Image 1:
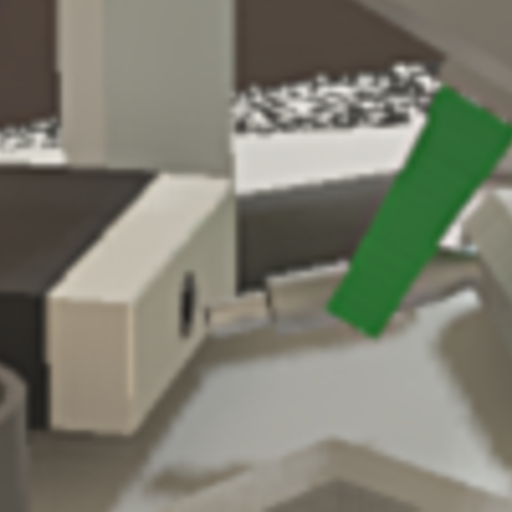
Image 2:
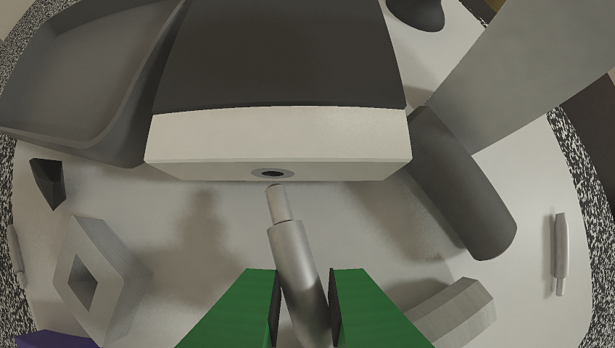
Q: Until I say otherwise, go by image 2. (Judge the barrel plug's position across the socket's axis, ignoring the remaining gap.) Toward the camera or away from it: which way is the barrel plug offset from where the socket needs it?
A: Away

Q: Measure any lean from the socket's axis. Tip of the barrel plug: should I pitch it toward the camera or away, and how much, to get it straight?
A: Toward, 13°

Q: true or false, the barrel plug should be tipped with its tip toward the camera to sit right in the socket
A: true

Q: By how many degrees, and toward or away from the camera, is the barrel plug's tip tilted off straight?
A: 13 degrees, away from the camera.

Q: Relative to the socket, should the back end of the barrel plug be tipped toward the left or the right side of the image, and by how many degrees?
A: Toward the left side, 14 degrees

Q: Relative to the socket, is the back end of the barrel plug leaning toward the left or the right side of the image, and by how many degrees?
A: Toward the right side, 14 degrees
